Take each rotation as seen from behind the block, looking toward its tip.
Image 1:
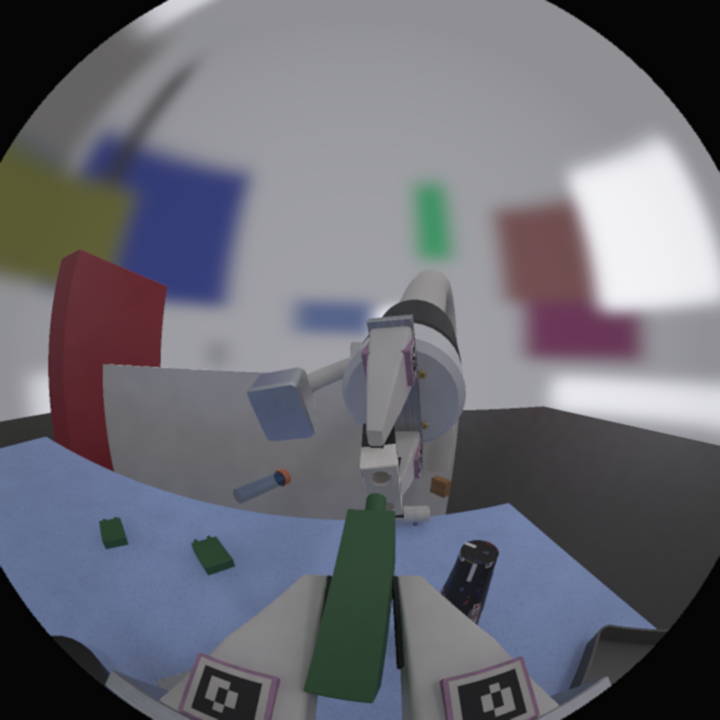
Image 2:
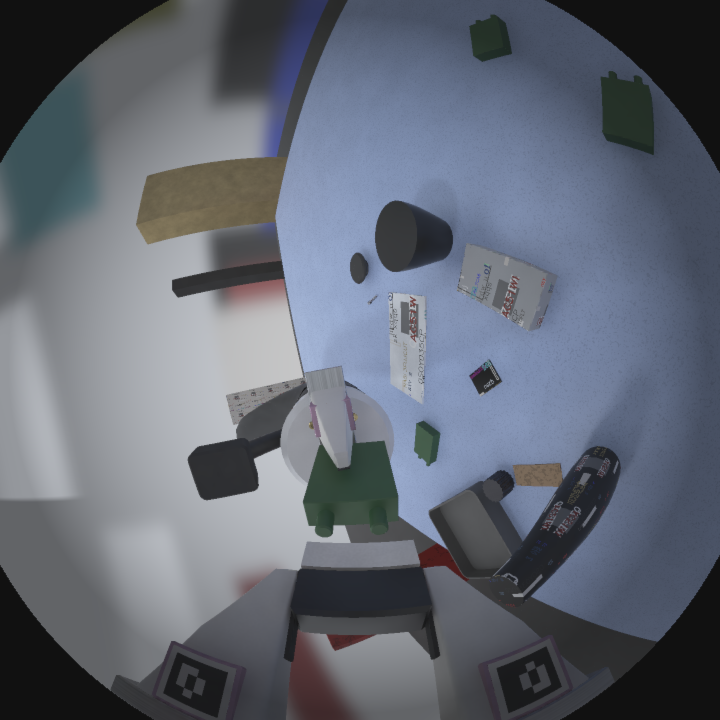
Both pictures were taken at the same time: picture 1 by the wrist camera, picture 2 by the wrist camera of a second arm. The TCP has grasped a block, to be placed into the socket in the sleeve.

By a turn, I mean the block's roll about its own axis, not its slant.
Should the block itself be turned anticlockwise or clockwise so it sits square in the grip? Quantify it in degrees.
6° clockwise

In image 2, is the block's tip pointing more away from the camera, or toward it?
Toward

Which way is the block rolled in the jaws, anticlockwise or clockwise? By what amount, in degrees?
6° anticlockwise

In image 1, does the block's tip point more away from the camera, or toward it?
Away
